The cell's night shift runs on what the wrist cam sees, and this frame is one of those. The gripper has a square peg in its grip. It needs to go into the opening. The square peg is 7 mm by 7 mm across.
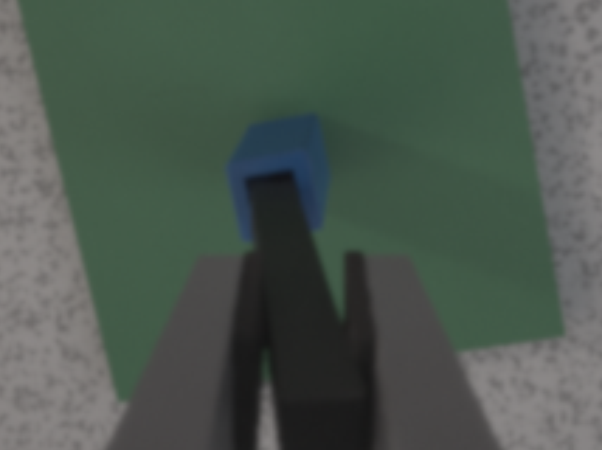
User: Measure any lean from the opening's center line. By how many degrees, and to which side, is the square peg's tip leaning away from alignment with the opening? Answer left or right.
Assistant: 9 degrees, left

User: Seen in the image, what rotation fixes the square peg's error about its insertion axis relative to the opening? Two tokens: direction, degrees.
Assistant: anticlockwise 12

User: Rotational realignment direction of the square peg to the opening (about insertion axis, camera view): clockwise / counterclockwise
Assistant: counterclockwise

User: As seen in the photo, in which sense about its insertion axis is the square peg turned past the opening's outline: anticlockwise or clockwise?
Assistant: clockwise

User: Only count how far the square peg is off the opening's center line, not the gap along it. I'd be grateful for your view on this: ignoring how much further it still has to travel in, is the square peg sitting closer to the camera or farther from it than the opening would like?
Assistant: farther

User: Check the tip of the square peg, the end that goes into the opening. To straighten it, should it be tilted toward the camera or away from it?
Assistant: Toward the camera

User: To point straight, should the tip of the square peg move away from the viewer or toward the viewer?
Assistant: toward

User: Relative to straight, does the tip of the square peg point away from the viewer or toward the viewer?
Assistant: away
